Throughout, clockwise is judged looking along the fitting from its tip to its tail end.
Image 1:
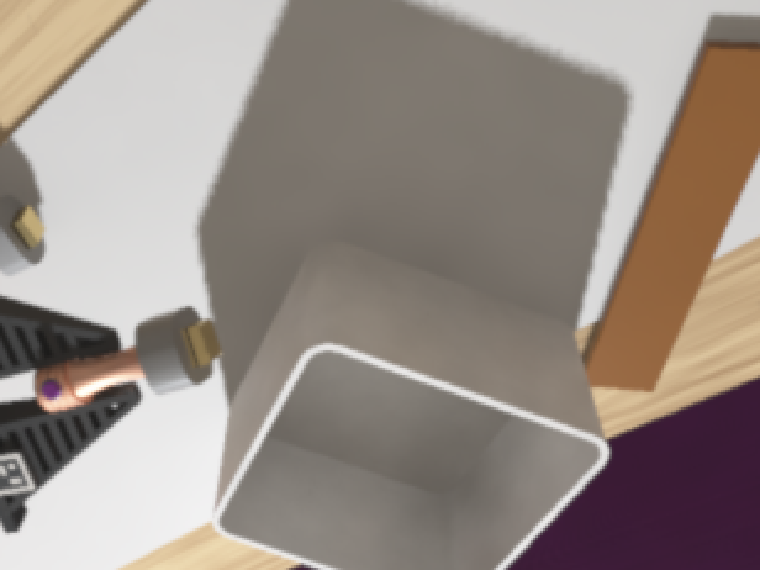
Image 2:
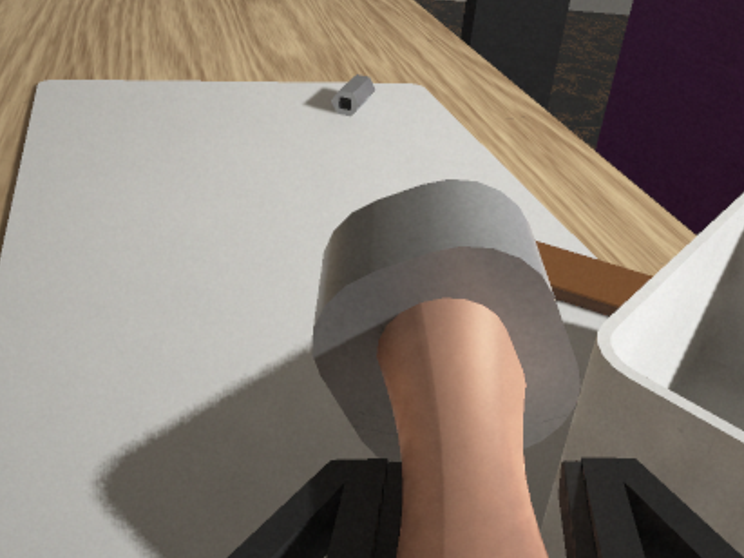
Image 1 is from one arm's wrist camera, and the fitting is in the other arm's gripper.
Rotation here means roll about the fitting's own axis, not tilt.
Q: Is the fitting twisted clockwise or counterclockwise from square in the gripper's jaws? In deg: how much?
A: Clockwise, 19°
